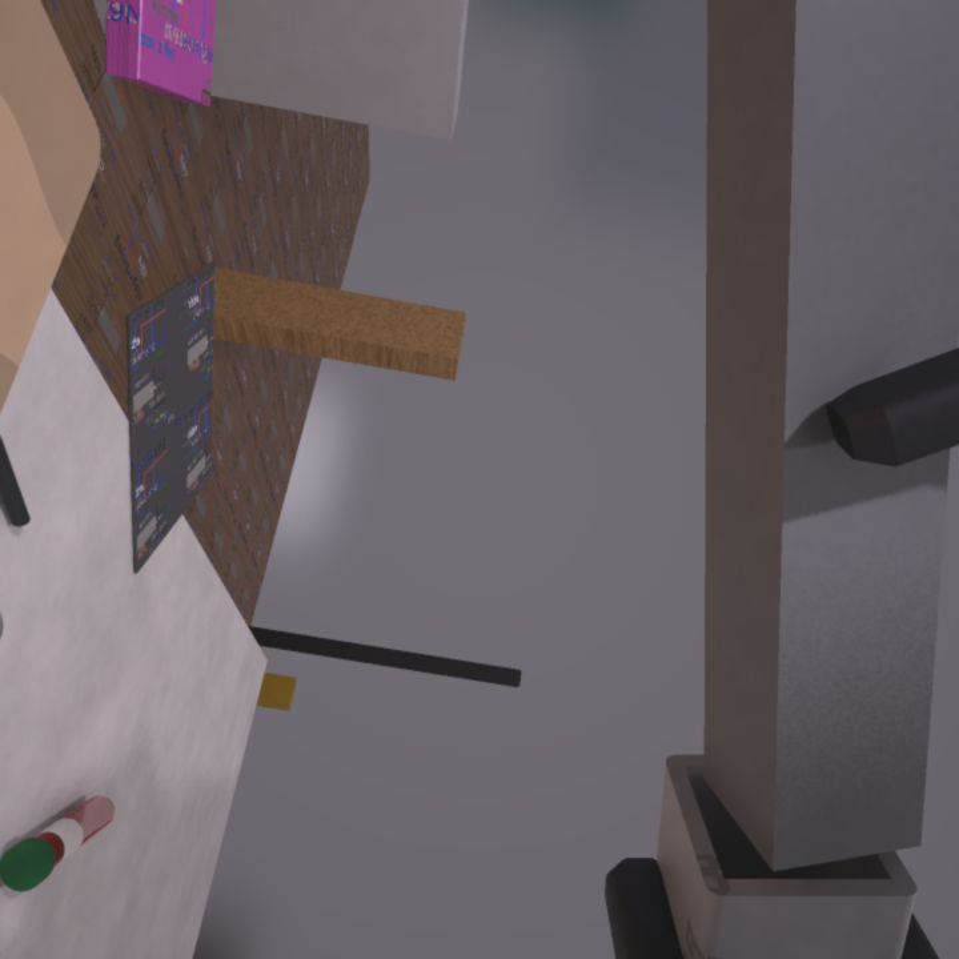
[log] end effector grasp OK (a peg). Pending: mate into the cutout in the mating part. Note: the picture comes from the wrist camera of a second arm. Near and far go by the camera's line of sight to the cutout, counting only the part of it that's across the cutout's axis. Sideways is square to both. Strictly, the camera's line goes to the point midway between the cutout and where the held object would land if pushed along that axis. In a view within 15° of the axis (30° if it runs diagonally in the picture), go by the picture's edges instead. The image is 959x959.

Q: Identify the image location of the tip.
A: [804, 809]
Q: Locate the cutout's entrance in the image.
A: [778, 817]
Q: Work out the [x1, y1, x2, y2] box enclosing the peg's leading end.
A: [704, 759, 920, 871]
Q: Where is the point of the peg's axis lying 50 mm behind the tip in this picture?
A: [825, 228]
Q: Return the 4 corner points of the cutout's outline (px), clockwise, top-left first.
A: [684, 766], [824, 766], [891, 879], [724, 879]
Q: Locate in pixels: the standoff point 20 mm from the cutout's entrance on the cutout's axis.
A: [809, 623]
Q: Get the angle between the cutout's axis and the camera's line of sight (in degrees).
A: 50°
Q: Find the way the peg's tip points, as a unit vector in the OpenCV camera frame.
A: [0.06, 0.97, 0.23]
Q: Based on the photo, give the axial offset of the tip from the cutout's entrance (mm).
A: 1.2 mm
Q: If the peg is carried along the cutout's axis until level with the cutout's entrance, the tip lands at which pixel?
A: [802, 820]
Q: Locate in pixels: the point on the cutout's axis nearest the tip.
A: [780, 806]
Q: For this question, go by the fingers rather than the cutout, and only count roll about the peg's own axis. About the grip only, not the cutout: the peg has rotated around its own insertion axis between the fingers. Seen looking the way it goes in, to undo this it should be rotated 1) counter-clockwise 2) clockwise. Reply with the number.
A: 2
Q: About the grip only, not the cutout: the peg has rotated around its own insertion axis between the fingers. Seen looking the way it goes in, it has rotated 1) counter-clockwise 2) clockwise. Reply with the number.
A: 1
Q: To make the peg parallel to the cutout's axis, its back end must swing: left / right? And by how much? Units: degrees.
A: Right, 6°
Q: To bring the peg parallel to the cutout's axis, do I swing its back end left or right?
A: Right
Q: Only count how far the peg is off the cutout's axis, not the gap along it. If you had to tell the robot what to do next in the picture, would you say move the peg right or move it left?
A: I'd say move it left.
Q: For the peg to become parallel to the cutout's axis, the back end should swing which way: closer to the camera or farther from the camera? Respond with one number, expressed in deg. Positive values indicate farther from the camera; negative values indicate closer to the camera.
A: -5
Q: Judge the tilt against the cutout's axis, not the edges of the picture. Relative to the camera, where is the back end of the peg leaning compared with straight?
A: Away from the camera
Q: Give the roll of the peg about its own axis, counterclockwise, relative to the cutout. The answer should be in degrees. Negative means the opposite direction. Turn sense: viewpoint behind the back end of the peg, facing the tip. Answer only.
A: 9
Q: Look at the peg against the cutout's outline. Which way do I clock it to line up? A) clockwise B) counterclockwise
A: A
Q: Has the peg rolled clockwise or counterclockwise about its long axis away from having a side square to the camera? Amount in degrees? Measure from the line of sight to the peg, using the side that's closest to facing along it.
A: Counterclockwise, 31°
